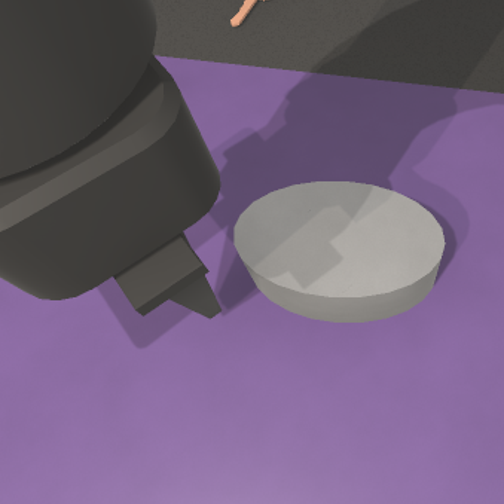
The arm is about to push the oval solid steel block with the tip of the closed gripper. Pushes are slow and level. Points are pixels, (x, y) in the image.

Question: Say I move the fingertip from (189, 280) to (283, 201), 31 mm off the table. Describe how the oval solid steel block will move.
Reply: It slides, and turns clockwise by about 25° (seen from above).
